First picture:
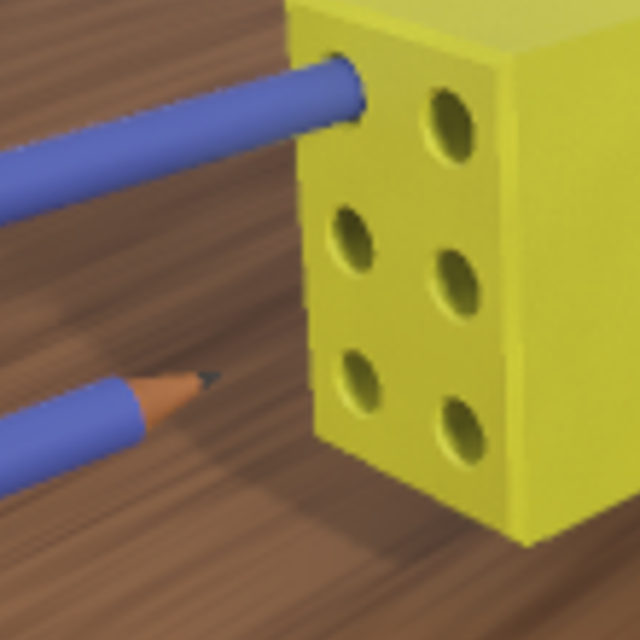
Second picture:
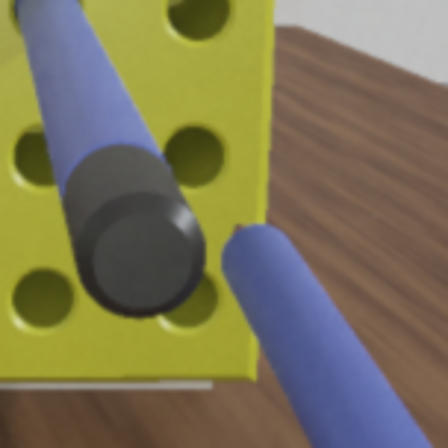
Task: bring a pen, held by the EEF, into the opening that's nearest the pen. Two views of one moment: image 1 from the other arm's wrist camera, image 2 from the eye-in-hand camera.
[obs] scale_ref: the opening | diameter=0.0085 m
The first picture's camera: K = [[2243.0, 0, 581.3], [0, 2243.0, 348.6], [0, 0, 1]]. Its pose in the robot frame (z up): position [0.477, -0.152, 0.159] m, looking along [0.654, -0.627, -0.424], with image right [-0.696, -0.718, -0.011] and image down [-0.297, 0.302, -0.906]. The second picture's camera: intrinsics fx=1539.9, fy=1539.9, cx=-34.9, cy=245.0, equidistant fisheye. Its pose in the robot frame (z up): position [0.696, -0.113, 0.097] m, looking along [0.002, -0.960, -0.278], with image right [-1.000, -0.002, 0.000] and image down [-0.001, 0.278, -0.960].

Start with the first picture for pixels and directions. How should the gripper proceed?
It's lined up and straight, so slide it straight in.
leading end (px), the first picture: (218, 374)
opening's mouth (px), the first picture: (453, 285)
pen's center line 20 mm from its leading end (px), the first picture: (62, 434)
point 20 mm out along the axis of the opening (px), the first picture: (321, 335)
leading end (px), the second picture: (237, 227)
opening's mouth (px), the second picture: (194, 158)
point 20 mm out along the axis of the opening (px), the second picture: (217, 195)
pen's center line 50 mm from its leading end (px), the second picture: (338, 395)
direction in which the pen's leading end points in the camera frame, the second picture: [0.00, -0.28, 0.96]
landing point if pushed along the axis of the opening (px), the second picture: (194, 158)
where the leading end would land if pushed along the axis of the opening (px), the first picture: (453, 285)
